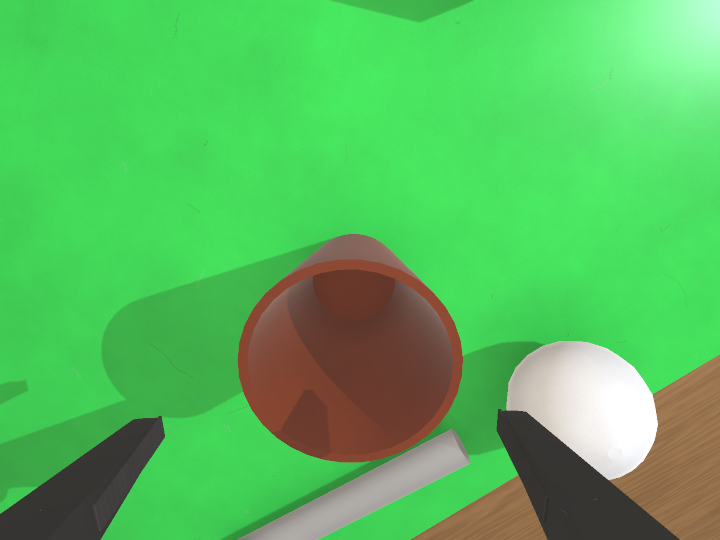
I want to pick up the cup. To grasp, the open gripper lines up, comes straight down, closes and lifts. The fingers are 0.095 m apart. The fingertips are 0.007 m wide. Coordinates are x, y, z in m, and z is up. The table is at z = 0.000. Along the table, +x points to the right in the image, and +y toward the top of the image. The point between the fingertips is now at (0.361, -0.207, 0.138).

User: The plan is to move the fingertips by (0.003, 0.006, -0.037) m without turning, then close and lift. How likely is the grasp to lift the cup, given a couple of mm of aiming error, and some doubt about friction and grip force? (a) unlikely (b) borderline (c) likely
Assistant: c

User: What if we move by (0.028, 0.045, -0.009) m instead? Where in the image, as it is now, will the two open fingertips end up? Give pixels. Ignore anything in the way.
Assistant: (257, 264) and (601, 257)

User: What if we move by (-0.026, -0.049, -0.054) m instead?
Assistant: (173, 445) and (389, 441)

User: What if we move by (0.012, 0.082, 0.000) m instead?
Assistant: (172, 122) and (580, 112)

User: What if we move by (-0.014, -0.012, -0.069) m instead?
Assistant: (204, 354) and (415, 350)

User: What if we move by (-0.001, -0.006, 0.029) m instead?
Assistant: (106, 531) and (531, 523)

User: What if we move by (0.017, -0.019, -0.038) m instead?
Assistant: (257, 406) and (504, 401)

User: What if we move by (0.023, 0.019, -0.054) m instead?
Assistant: (276, 300) and (516, 295)
